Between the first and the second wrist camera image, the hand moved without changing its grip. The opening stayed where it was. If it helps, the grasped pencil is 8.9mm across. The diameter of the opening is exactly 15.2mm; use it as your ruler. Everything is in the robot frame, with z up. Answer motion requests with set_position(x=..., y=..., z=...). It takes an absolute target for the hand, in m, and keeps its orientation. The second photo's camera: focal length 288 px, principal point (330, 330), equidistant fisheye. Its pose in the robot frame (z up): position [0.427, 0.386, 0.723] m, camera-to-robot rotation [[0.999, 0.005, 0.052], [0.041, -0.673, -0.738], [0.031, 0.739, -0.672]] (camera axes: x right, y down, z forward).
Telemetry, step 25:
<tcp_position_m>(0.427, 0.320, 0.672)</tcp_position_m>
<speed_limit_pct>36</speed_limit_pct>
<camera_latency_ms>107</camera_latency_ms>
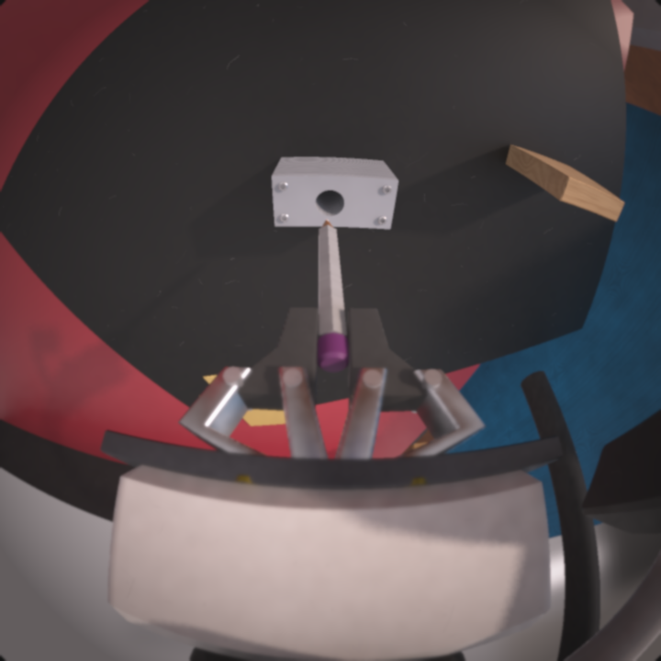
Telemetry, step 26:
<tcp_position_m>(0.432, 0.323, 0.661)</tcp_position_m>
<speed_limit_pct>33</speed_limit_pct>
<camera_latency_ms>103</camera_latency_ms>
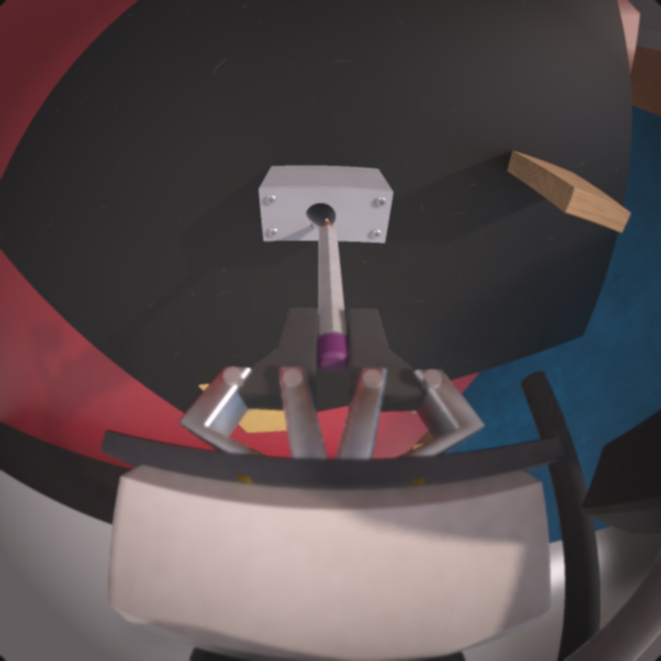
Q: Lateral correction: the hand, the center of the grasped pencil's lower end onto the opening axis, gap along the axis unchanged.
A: set_position(x=0.429, y=0.325, z=0.661)
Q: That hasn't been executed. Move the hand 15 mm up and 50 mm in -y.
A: set_position(x=0.432, y=0.273, z=0.676)
